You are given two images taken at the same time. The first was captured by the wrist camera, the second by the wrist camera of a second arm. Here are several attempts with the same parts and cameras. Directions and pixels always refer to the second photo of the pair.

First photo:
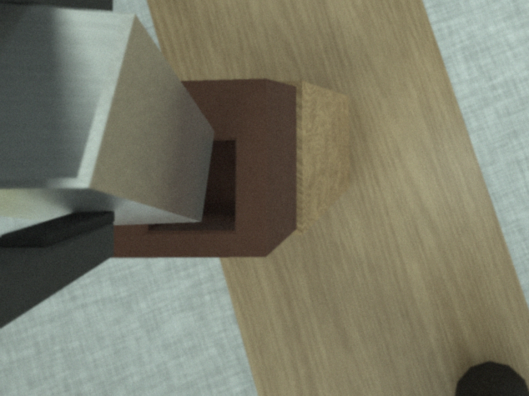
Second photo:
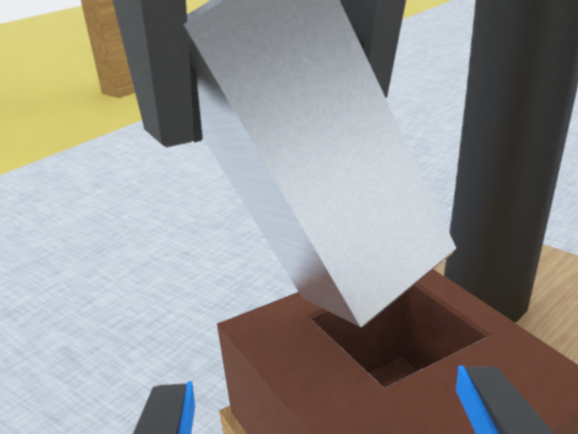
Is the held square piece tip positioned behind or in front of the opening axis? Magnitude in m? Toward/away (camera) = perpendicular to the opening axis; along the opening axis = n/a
0.0040 m in front
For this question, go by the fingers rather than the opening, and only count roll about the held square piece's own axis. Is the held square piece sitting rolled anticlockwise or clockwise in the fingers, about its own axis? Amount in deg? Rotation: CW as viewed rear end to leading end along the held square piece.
4° clockwise
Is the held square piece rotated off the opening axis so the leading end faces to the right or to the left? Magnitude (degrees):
26° right
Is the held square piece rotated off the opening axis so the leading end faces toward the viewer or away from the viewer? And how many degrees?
3° toward
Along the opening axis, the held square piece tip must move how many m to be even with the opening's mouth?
0.0182 m

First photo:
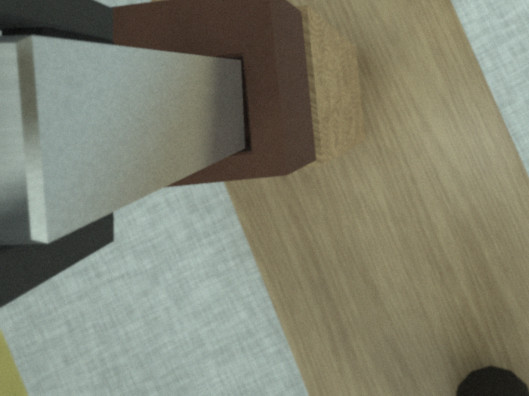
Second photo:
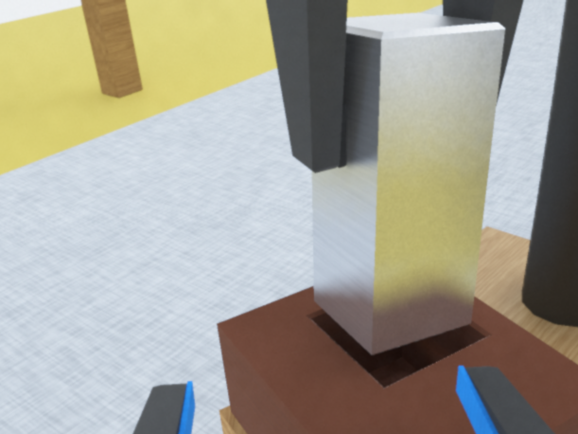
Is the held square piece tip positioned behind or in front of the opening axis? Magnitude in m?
0.0009 m behind
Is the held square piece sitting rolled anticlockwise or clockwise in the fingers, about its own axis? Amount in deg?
0°
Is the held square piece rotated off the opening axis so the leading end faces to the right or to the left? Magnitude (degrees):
1° left
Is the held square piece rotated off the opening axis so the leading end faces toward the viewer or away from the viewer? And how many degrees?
7° toward
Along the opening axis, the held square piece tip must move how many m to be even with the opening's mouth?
0.0025 m
